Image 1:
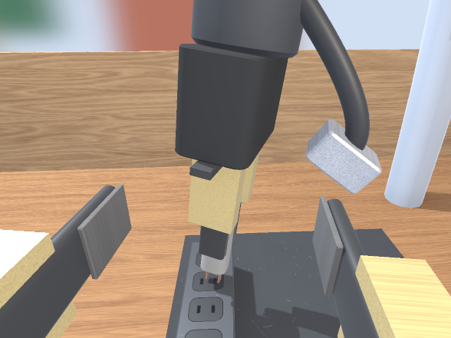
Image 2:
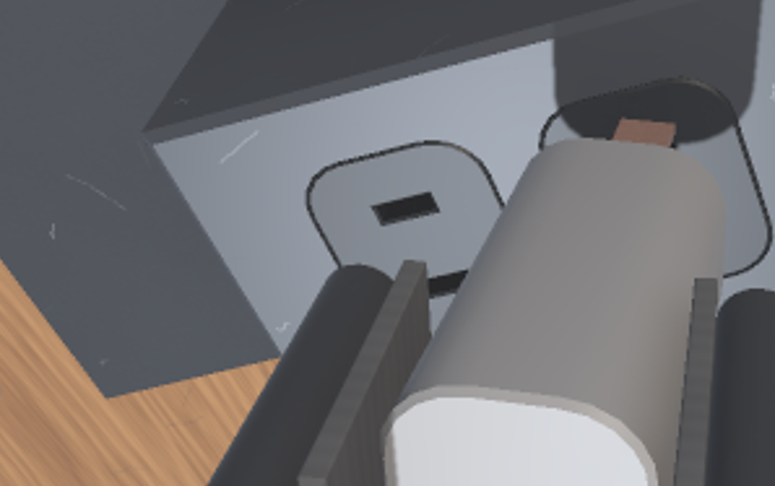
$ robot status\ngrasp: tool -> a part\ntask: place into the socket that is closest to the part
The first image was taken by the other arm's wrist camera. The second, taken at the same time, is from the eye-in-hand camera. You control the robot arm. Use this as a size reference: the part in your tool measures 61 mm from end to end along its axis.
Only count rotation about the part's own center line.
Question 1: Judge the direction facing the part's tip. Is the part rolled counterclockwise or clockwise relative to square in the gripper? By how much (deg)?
0 deg
